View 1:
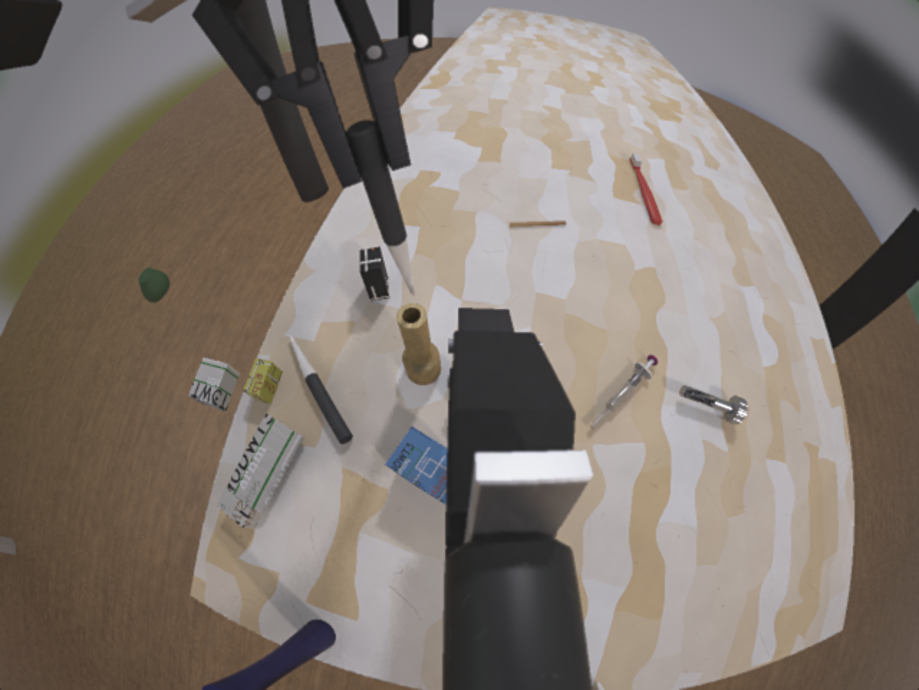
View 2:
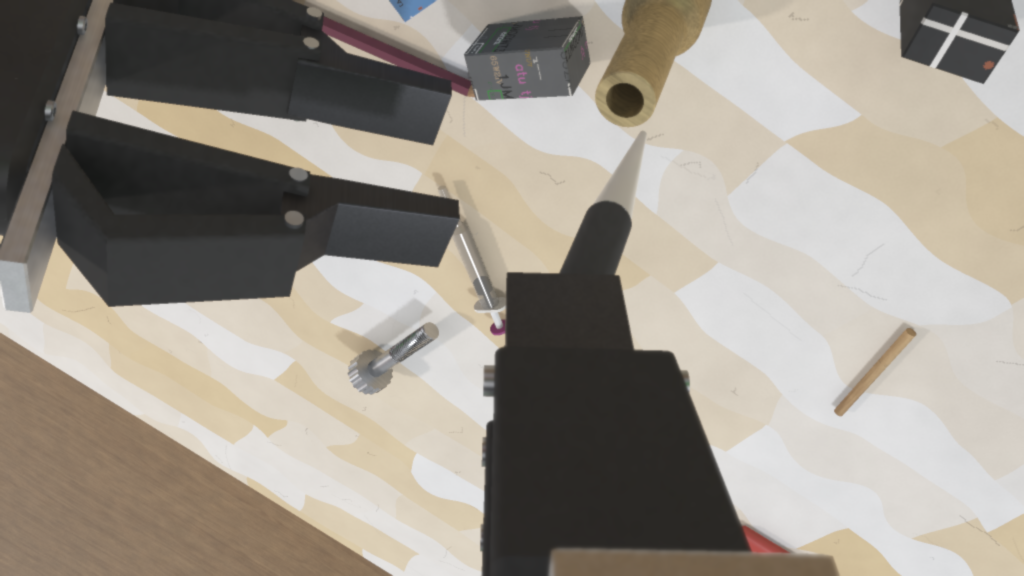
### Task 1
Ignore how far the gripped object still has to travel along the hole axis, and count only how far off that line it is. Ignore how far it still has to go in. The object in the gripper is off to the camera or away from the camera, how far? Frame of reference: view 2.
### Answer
Away from the camera, 2.4 mm.
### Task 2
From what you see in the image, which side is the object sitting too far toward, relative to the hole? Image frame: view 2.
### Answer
The right
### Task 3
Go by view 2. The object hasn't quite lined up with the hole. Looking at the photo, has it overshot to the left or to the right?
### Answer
It has overshot to the right.
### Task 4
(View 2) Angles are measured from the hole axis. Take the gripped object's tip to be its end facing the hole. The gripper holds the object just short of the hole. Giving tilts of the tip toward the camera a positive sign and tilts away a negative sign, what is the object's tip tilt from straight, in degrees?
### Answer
-4.5°
